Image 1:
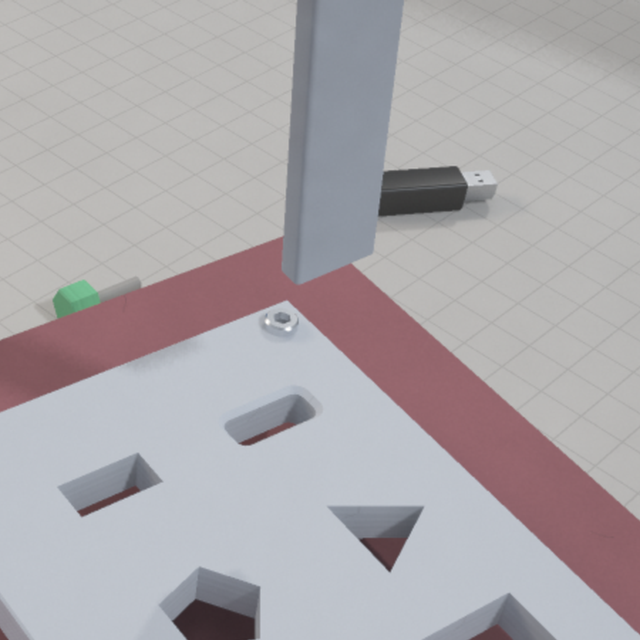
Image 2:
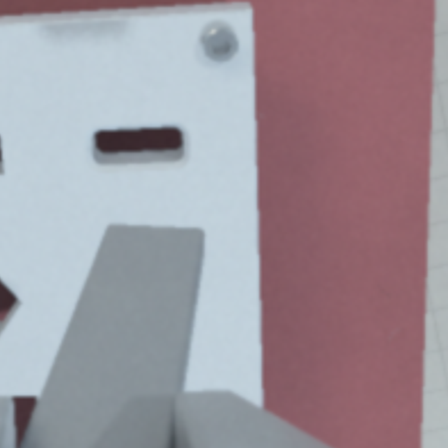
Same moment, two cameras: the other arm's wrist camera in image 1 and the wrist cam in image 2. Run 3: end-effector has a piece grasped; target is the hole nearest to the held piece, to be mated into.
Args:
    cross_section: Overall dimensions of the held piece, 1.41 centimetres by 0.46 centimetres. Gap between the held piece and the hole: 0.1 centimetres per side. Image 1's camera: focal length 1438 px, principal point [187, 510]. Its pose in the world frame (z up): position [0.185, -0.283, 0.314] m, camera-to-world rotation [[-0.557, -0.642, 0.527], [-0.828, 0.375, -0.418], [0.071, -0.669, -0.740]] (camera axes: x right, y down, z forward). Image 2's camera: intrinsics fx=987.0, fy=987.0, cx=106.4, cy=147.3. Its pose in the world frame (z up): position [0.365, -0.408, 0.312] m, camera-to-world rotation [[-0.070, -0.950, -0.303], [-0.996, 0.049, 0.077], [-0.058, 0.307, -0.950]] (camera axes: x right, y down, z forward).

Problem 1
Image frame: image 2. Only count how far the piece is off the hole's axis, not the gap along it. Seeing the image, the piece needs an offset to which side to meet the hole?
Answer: The left

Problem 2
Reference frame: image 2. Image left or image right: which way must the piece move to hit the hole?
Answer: Image left

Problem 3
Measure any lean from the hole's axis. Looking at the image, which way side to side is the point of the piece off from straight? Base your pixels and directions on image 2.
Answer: Right

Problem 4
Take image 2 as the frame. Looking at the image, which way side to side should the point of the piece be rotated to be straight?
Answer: Left

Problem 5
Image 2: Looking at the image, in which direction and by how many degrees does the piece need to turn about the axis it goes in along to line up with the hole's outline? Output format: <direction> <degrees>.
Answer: counterclockwise 3

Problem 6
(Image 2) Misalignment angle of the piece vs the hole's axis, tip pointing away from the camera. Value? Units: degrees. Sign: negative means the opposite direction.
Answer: -1

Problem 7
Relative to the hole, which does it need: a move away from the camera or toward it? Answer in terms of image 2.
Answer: toward

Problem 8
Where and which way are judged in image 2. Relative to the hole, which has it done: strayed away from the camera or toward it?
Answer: away

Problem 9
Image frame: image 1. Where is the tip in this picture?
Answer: [327, 260]

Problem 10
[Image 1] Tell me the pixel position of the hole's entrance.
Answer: [271, 415]

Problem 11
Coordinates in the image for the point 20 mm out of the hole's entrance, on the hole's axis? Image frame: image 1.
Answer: [285, 322]

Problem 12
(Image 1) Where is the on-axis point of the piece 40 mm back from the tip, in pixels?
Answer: [349, 20]

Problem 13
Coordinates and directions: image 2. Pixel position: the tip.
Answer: [155, 240]

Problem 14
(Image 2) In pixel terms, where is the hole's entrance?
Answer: [137, 147]

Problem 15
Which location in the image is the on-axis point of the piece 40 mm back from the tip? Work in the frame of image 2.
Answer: [114, 394]

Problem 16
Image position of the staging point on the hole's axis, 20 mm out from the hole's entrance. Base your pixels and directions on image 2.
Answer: [133, 187]

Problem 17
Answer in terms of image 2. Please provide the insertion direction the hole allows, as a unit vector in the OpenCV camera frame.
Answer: [0.06, -0.31, 0.95]

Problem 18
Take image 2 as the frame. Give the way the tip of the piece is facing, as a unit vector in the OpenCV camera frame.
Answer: [0.15, -0.32, 0.94]

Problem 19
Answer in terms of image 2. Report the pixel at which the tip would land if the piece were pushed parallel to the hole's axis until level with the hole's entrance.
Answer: [157, 165]

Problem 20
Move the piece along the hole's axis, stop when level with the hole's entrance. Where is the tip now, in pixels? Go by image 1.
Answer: [299, 420]
